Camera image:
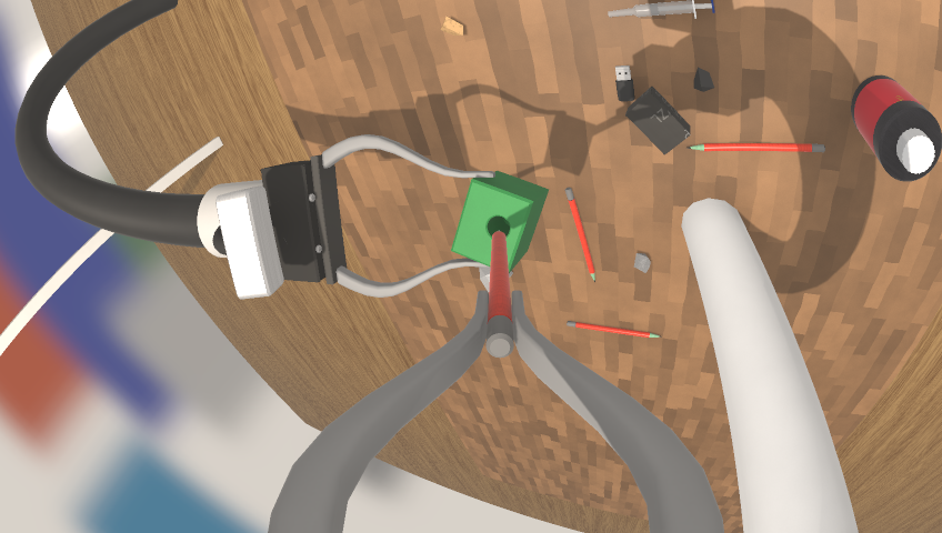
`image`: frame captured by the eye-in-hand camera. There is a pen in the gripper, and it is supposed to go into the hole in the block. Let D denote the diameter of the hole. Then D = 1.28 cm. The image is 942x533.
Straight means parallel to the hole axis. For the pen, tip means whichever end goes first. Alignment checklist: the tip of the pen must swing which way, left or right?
right
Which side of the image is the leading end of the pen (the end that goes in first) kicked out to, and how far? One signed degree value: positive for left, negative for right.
16.1°
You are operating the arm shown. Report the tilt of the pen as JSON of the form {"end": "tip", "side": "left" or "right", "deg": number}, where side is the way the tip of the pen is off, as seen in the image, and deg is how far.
{"end": "tip", "side": "left", "deg": 16.1}
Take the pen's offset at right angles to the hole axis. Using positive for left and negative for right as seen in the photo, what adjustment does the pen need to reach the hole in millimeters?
+1.2 mm
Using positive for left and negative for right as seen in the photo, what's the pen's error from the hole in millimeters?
-1.2 mm
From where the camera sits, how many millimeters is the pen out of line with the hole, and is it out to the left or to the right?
1.2 mm, to the right
